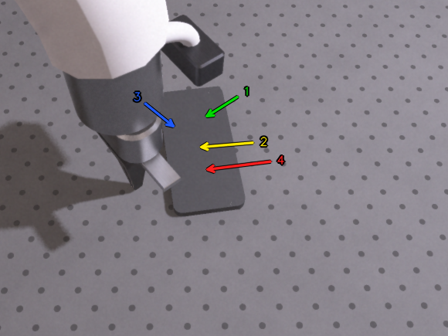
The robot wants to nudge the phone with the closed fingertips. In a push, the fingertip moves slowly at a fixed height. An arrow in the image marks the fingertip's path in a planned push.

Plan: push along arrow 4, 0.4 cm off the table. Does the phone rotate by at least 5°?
Yes.
